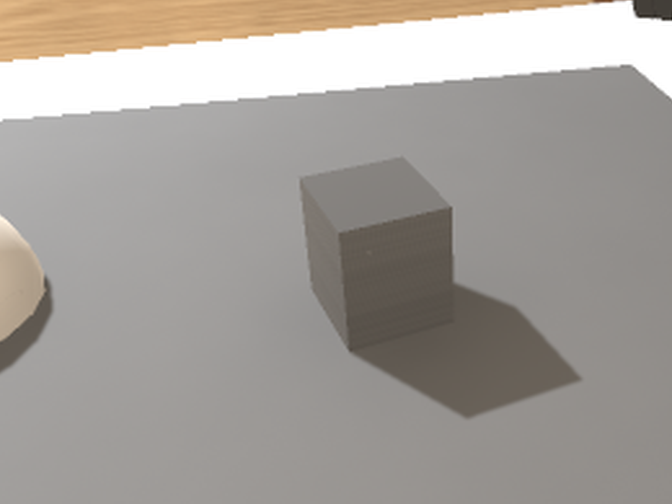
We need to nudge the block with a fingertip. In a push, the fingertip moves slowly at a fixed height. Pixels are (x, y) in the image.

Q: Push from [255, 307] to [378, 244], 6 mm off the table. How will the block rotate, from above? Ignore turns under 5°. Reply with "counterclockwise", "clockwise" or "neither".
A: clockwise
